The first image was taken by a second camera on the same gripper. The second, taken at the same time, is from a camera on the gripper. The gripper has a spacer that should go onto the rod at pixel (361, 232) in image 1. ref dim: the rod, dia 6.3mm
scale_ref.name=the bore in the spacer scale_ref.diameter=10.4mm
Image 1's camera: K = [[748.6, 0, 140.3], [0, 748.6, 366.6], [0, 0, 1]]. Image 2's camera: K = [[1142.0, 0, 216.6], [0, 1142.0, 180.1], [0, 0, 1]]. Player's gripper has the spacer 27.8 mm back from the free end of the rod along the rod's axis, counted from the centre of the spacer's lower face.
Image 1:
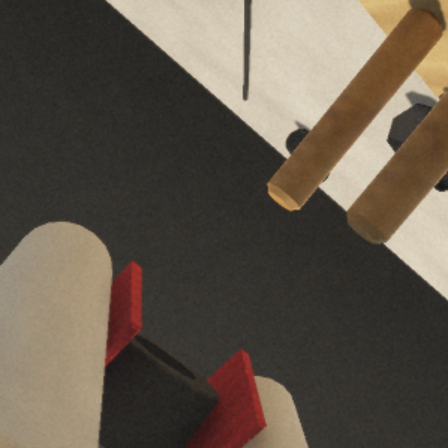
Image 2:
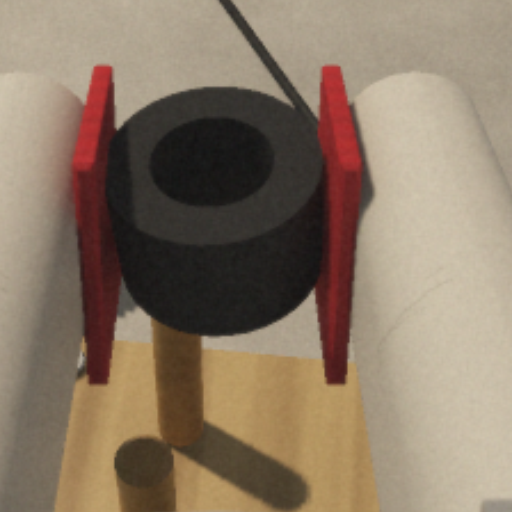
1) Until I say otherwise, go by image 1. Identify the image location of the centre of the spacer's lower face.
[164, 356]
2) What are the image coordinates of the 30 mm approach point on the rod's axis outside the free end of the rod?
[207, 415]
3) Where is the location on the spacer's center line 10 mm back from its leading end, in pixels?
[120, 417]
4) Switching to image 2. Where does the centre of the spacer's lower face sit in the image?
[222, 255]
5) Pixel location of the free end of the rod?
[143, 456]
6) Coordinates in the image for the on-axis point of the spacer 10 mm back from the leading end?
[213, 179]
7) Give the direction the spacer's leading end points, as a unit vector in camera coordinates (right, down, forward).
[0.07, 0.69, 0.72]
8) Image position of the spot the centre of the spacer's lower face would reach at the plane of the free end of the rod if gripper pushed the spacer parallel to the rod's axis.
[221, 420]
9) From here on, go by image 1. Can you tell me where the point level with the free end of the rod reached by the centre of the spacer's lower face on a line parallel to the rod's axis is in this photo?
[303, 187]
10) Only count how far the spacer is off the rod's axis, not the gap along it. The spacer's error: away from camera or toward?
Away from the camera.
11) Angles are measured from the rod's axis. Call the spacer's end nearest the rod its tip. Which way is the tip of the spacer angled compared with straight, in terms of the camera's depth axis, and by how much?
Toward the camera, 2°
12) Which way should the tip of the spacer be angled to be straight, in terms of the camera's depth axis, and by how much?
Away from the camera, 2°
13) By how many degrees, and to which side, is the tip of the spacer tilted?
4° to the left
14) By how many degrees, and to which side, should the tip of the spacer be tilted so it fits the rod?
4° to the right
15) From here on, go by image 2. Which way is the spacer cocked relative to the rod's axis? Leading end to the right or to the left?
right
